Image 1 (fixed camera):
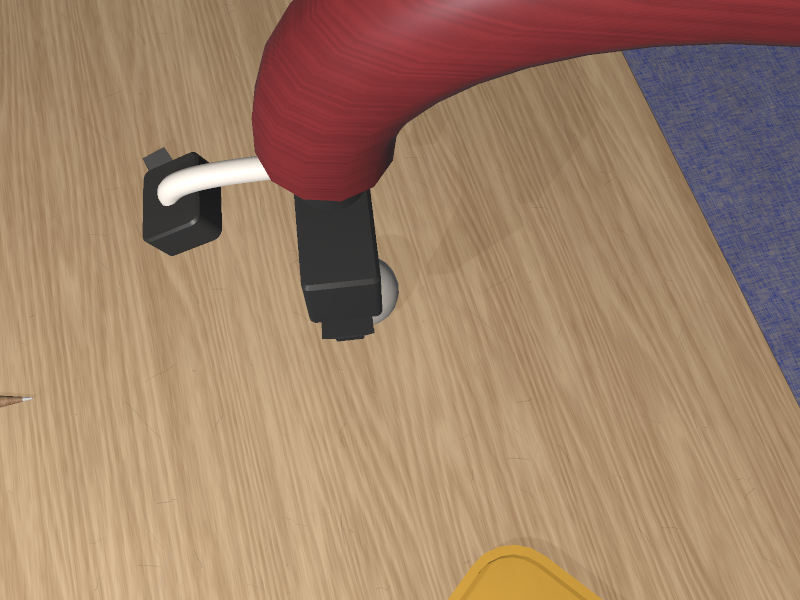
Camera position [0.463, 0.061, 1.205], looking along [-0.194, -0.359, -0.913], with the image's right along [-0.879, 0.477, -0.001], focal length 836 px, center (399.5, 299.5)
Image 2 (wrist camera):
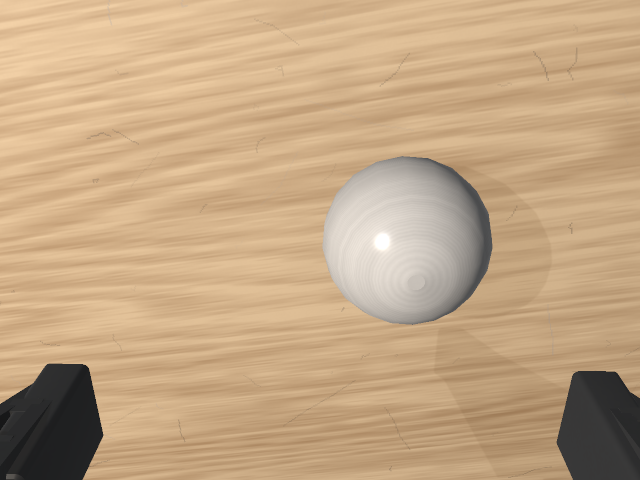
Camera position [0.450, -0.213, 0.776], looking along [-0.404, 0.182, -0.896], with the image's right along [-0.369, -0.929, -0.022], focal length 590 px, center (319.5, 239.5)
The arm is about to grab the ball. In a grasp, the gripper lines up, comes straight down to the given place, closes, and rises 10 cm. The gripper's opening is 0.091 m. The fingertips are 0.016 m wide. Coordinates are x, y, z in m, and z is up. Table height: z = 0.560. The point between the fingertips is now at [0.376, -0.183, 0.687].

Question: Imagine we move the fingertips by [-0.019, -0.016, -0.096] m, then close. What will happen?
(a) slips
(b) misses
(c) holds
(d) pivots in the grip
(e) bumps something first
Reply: c
